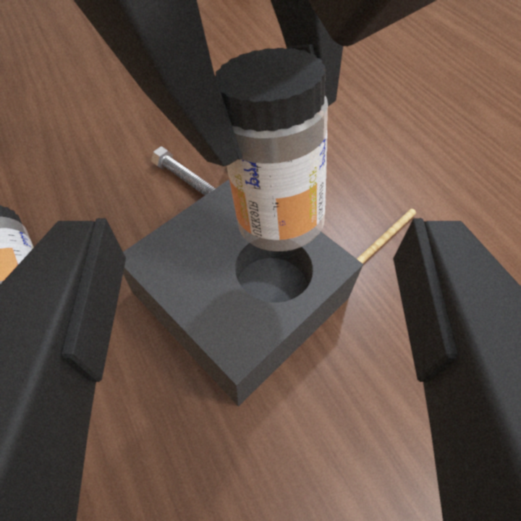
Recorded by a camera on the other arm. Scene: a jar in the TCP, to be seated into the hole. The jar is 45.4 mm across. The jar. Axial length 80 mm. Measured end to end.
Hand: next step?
Swing the jar's back end 8° right and 7° closer to the camera, pivoting on its leading end. Move the jar 1.3 mm left. Then push it straight in.
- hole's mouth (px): (274, 267)
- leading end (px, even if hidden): (281, 221)
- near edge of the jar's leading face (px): (277, 250)
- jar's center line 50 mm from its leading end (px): (274, 139)
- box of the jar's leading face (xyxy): [242, 195, 320, 250]
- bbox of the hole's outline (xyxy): [235, 236, 313, 302]
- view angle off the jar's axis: 46°
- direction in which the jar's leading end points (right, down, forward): [0.10, 0.64, 0.76]
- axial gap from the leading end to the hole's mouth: 46.8 mm
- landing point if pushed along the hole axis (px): (276, 268)
